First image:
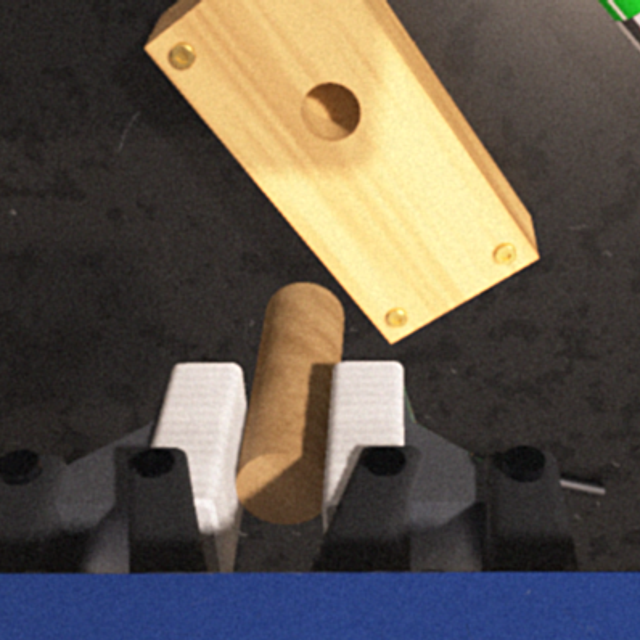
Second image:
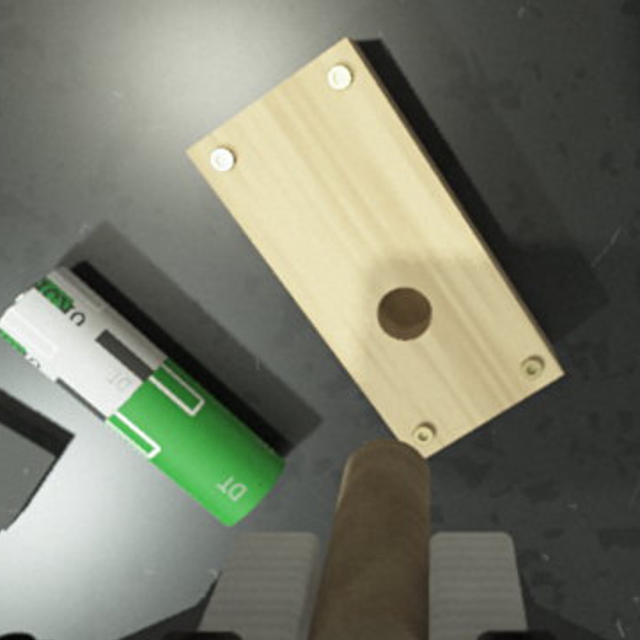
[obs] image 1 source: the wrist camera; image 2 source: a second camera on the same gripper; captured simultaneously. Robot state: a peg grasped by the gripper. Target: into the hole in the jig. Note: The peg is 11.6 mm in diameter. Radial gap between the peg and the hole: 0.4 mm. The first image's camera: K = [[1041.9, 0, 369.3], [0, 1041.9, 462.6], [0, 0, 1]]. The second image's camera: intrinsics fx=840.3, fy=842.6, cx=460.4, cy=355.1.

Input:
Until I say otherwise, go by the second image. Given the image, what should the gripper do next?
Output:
It's lined up and straight, so push it straight in.
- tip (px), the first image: [304, 316]
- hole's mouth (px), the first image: [331, 112]
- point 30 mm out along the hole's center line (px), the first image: [323, 176]
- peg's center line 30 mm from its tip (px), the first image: [289, 444]
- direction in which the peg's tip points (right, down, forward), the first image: [0.02, -0.65, 0.76]
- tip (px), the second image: [387, 477]
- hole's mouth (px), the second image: [404, 314]
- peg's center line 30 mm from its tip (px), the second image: [372, 613]
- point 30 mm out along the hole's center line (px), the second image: [399, 358]
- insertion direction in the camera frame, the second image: [-0.03, -0.32, 0.95]
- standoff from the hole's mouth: 78 mm
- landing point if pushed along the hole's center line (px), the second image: [405, 315]
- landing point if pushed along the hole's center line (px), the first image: [330, 110]
